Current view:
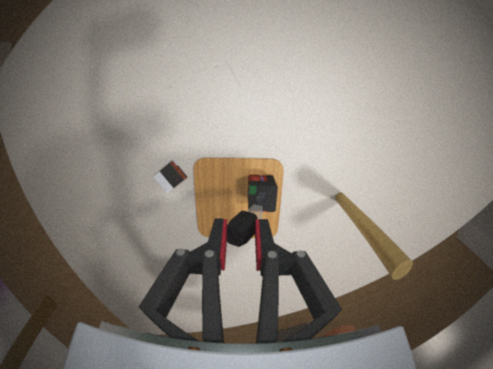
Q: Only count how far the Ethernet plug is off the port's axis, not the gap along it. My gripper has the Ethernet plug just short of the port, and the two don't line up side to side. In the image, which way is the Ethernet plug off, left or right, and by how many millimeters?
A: Left, 5 mm
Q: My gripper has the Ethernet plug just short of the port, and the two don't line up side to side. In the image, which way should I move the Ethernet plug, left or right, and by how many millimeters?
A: Right, 5 mm
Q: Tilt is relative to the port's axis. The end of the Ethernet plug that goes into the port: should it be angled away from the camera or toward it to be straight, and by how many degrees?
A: Toward the camera, 6°
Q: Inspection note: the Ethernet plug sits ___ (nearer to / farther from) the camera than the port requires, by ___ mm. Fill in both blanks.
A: Nearer to, 1 mm
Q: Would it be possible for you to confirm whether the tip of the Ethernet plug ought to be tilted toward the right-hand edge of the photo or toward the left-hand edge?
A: It ought to be tilted toward the left-hand edge.
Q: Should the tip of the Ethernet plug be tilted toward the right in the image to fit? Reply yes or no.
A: no
